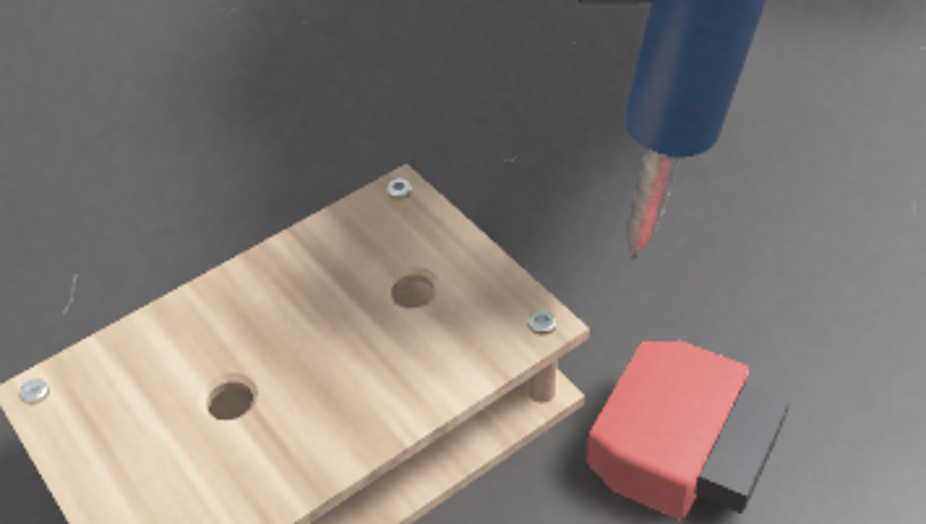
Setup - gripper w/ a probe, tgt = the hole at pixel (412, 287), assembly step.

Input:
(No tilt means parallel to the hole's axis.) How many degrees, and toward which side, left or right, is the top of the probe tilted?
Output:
7 degrees, right
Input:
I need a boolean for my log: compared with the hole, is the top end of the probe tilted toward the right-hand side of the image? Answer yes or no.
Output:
yes
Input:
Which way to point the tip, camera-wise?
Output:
Toward the camera.
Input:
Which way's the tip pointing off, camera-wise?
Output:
Away from the camera.
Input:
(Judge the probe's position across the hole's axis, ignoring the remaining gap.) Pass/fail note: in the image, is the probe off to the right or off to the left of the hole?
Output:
Off to the right
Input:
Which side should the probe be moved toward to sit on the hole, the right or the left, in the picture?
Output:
left
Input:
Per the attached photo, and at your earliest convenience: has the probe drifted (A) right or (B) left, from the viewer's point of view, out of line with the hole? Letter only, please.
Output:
A
